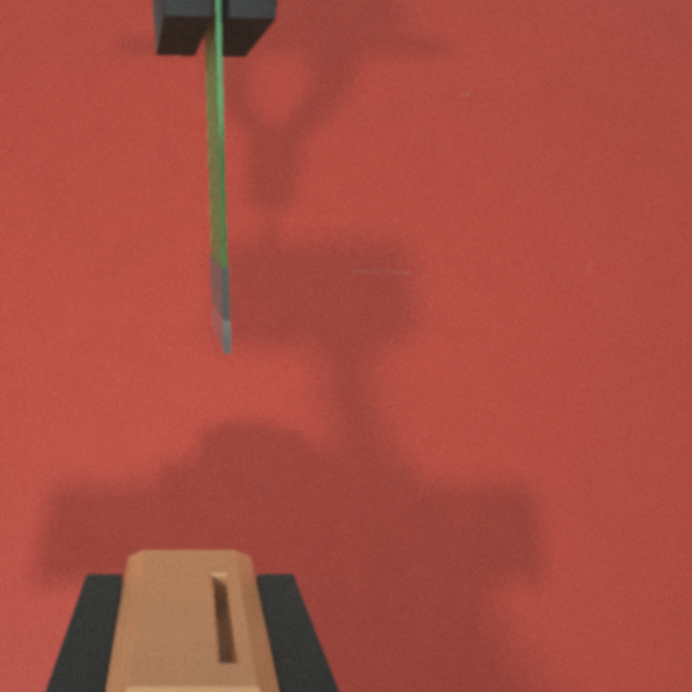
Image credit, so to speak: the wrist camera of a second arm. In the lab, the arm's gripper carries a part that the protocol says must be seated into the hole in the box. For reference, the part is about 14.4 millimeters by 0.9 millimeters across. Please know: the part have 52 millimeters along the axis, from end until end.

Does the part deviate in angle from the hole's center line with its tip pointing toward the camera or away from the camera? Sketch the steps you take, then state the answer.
If it were straight, the part would be seen about 80° from end-on
It's seen about 75° from end-on
Its rear end leans 80 - 75 = 5° toward the camera, so its tip points away from the camera
=> away
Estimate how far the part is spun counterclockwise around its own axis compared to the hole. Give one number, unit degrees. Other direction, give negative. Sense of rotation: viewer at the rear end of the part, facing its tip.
2
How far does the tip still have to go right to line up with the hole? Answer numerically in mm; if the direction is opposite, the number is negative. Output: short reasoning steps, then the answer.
Tip at (220, 337), hole at (223, 612)
Gap along the axis ≈ 27.9 mm
Pushed straight in, it lands at (218, 536)
Its miss has a component of 6.4 px left
Scale that way ≈ 8.07 px/mm
Offset = 6.4 / 8.07 = 0.8 mm
=> 0.8
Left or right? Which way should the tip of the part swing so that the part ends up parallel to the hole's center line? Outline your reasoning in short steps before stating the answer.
Tip at (220, 337)
30 mm back along its center line: (213, 84)
If it were straight, that would be at (224, 88)
The difference has a component of 10.4 px left
At about 8.62 px/mm, that's 10.4 / 8.62 = 1.2 mm
Its rear end leans asin(1.2 / 30) = 2° that way, so its tip points right
=> left
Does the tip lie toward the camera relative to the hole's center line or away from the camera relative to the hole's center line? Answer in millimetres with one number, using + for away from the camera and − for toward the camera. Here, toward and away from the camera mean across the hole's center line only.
16.6
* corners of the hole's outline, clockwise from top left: (212, 573), (226, 573), (237, 661), (220, 661)
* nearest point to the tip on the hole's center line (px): (227, 367)
